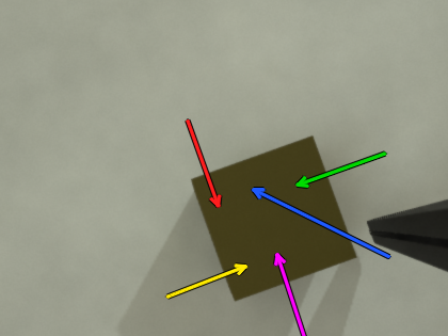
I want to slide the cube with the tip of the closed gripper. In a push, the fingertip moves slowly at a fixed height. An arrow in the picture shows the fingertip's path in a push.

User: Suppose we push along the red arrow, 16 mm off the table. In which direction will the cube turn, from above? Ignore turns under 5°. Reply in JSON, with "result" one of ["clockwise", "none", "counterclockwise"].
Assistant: {"result": "counterclockwise"}
